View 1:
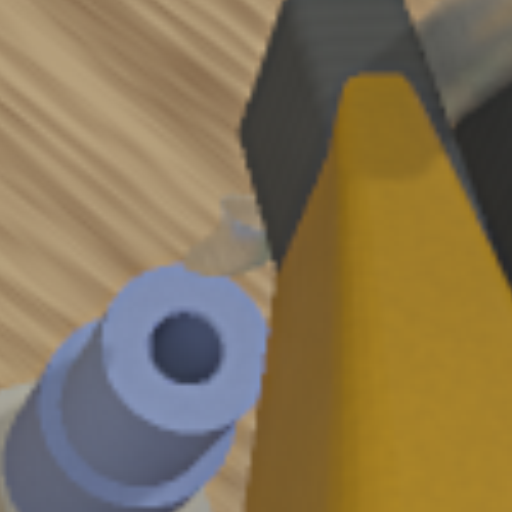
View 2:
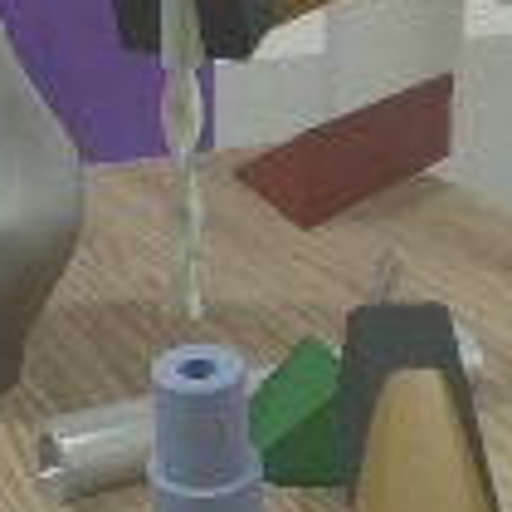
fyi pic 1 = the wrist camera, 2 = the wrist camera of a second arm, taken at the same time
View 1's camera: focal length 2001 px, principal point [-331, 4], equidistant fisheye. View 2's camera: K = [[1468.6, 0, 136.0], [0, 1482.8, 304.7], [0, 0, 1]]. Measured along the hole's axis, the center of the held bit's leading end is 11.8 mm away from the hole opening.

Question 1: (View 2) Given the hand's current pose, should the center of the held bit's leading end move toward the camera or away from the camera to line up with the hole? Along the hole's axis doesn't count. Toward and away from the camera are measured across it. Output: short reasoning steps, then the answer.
View 2: leading end at [181, 314], hole at [198, 367]
View 1: leading end at [216, 251], hole at [187, 347]
Let g be the gap along the axis, d the offset away from view 2's camera, and s the offset to the right in view 2
s ≈ -2.1 mm
In view 2 it looks 8.3 mm out along the axis: 0.87 g + 0.5 d = 8.3
In view 1 it looks -3.0 mm across the axis (right is positive): 0.95 d - 0.31 s = -3.0
Solving: g = 11.7 mm, d = -3.8 mm
=> away
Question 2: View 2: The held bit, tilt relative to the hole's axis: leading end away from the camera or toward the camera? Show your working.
Leading end at [181, 314]
30 mm back along its center line: [181, 124]
If it were straight, that would be at [168, 133]
The difference has a component of 9.4 px away from the camera
At about 2.42 px/mm, that's 9.4 / 2.42 = 3.9 mm
Its back end leans asin(3.9 / 30) = 7° that way, so its leading end points toward the camera
=> toward
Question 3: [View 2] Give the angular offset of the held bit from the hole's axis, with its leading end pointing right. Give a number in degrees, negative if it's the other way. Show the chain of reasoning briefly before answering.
Leading end at [181, 314]
30 mm back along its center line: [181, 124]
If it were straight, that would be at [168, 133]
The difference has a component of 13.4 px right
At about 6.74 px/mm, that's 13.4 / 6.74 = 2.0 mm
Its back end leans asin(2.0 / 30) = 4° that way, so its leading end points left
=> -4
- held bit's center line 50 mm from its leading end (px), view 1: [449, 62]
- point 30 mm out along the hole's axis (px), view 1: [288, 217]
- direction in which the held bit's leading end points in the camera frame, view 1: [-0.02, 0.33, 0.94]
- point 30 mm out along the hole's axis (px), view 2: [186, 196]
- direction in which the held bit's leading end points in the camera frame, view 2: [0.01, 0.94, 0.34]
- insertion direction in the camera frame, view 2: [0.08, 0.89, 0.46]
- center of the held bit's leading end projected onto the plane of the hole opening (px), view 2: [185, 380]
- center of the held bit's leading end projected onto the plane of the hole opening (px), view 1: [181, 300]
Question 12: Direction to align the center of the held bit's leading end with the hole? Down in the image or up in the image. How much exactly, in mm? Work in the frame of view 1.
down, 4.3 mm
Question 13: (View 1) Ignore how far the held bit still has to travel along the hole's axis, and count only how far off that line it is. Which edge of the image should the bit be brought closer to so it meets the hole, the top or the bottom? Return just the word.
bottom
